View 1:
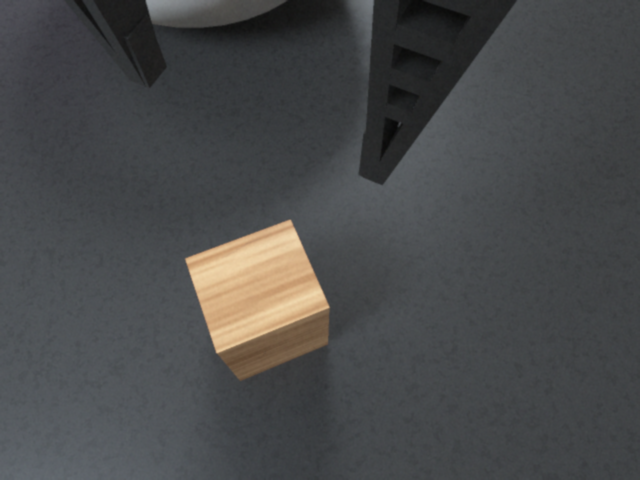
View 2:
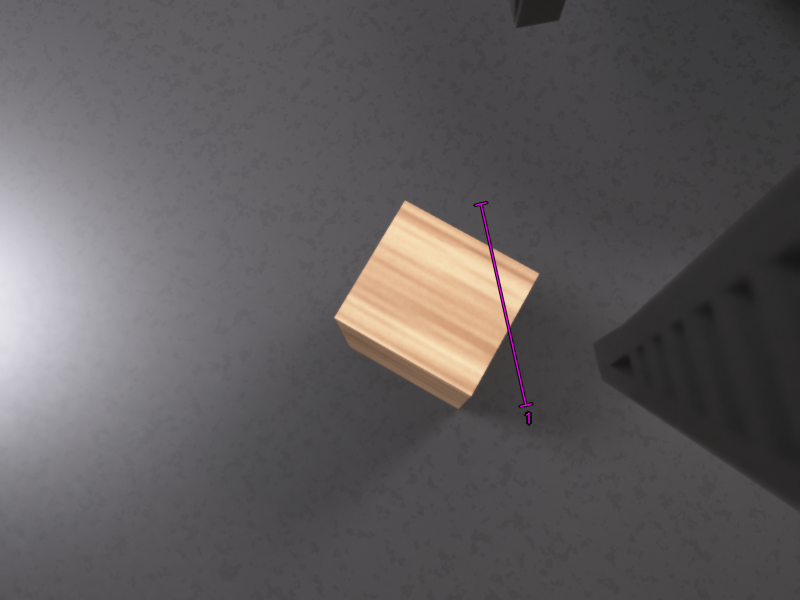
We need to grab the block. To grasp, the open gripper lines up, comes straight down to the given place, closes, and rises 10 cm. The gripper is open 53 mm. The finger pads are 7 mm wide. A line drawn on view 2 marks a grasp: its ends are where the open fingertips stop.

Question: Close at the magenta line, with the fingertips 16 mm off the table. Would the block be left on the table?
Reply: Yes
